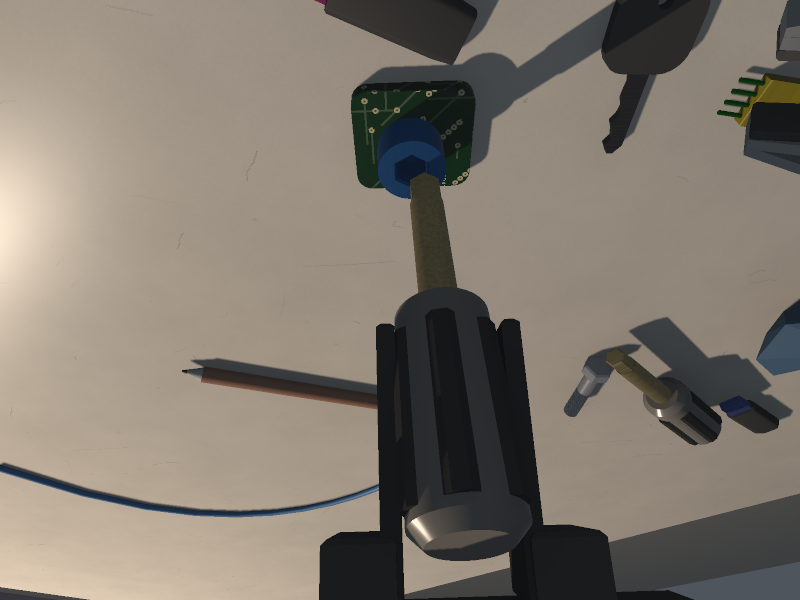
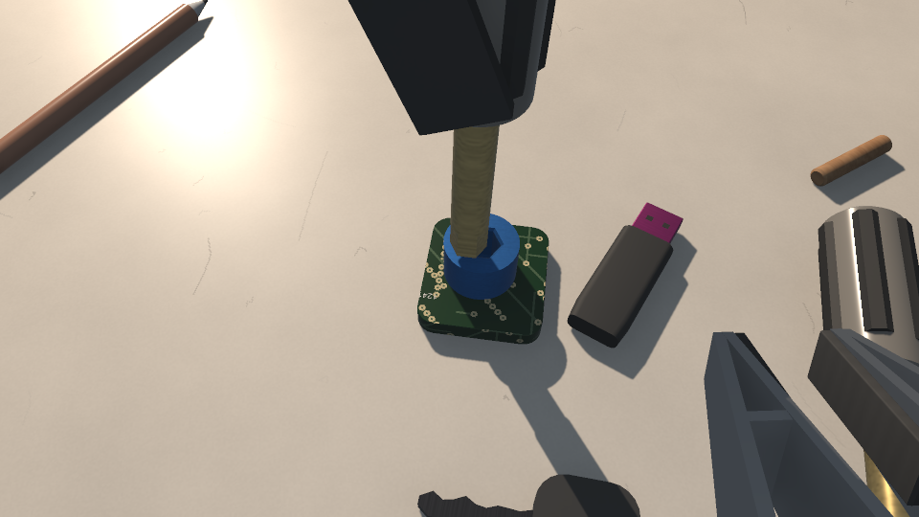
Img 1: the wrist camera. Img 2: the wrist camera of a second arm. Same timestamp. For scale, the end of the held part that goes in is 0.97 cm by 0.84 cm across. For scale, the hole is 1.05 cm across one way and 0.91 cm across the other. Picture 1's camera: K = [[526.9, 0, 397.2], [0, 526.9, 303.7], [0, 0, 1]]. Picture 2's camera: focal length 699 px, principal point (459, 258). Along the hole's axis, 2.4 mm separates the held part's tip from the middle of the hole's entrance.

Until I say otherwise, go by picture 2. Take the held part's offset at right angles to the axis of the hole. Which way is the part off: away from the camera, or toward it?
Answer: toward
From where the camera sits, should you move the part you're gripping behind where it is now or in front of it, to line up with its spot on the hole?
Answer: Behind
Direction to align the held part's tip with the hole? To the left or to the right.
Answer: right
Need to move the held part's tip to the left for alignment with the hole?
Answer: no
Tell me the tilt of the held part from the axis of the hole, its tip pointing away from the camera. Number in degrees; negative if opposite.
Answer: 1
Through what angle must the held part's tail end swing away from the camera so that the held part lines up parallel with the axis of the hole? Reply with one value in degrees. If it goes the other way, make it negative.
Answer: 1
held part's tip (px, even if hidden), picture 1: (424, 184)
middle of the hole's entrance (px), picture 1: (412, 171)
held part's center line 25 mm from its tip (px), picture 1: (431, 239)
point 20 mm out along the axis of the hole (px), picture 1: (415, 214)
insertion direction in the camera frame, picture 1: [-0.03, -0.76, 0.65]
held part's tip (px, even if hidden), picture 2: (468, 245)
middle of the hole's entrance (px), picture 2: (481, 241)
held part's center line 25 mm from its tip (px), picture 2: (472, 182)
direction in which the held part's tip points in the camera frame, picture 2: [-0.03, 0.57, 0.82]
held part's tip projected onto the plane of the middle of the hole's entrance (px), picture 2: (467, 250)
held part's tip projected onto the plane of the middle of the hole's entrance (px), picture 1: (423, 179)
